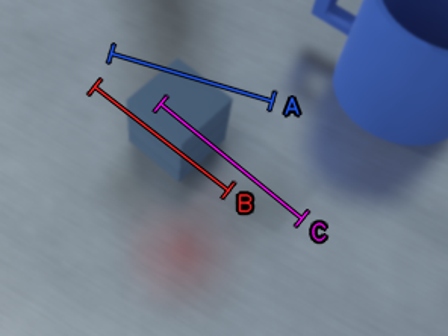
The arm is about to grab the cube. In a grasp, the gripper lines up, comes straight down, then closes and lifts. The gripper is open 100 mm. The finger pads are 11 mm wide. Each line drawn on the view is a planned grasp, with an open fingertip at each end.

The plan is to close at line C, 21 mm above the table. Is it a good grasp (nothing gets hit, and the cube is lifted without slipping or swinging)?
No.
